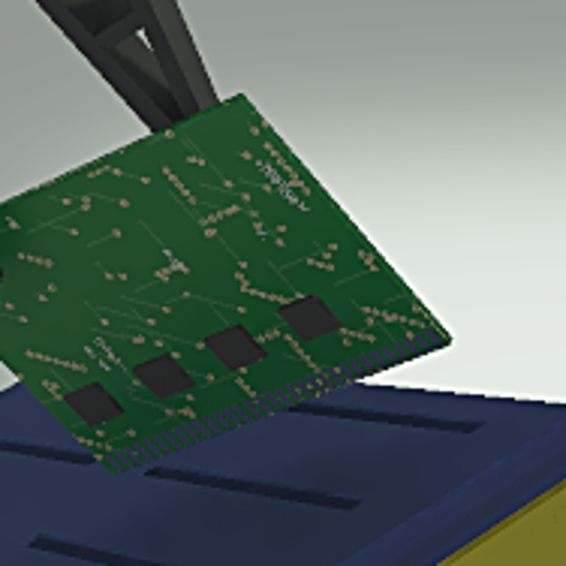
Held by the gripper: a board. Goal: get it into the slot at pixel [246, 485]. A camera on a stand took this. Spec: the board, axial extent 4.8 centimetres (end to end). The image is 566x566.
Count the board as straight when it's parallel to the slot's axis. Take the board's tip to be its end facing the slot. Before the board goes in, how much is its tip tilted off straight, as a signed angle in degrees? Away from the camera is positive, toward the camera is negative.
+11°
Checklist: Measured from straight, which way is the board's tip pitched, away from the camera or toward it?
The tip is pitched 11° away from the camera.
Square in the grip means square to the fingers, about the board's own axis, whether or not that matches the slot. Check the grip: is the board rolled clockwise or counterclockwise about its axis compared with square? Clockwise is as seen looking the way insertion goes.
Clockwise
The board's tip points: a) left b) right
b
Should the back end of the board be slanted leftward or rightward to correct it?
It should be slanted rightward.
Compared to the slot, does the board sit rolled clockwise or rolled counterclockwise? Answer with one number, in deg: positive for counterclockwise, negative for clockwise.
31
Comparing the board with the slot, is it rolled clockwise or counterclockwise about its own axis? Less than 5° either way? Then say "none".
Counterclockwise
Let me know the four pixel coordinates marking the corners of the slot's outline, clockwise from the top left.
(140, 473), (155, 464), (365, 499), (349, 509)
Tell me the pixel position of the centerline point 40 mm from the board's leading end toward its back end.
(100, 218)
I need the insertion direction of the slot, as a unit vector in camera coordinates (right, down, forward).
[0.36, 0.87, 0.33]
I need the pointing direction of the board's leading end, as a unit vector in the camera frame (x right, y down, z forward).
[0.54, 0.66, 0.52]
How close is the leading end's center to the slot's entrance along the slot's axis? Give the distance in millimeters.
9.0 mm
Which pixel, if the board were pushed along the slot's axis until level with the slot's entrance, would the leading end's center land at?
(302, 463)
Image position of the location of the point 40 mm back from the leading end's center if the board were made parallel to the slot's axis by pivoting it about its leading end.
(161, 162)
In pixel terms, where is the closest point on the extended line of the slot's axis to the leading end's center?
(220, 431)
